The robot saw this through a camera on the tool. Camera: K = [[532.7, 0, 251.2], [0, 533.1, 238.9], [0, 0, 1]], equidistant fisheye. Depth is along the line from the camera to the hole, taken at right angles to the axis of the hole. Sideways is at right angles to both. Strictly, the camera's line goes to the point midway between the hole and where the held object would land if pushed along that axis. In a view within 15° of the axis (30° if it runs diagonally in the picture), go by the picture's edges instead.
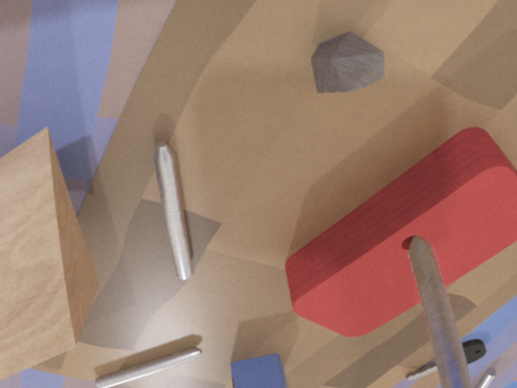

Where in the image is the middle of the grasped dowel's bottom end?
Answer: (417, 239)
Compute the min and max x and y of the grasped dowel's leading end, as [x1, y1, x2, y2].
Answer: [412, 235, 422, 242]
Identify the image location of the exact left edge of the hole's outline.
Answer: (401, 247)
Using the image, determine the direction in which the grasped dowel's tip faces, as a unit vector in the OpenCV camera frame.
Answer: [-0.03, -0.75, 0.65]
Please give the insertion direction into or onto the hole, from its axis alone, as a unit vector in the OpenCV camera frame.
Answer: [-0.11, -0.75, 0.65]
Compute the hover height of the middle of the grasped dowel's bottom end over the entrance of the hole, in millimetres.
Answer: 28 mm
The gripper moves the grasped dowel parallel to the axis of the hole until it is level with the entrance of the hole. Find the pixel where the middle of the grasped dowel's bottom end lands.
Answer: (387, 167)
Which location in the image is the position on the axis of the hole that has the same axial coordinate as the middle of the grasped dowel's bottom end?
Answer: (436, 309)
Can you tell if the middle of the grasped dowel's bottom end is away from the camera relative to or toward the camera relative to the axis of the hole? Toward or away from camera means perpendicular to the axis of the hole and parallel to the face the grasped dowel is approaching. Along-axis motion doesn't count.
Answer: Toward
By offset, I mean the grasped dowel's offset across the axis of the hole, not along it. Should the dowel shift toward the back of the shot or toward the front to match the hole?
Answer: Toward the back
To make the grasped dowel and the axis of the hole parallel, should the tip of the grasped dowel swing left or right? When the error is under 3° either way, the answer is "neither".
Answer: Left
